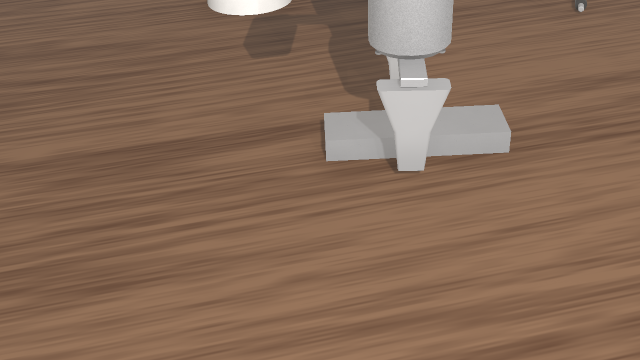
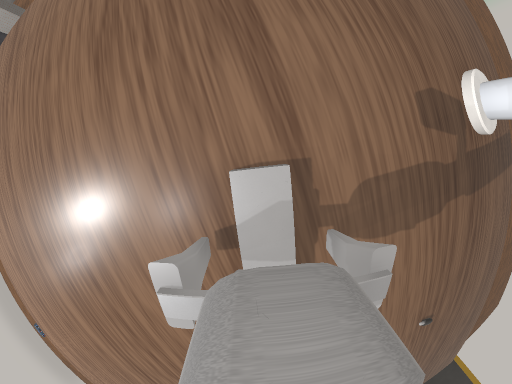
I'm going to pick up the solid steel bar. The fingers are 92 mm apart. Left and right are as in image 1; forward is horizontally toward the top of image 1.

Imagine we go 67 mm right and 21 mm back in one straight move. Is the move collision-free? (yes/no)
yes
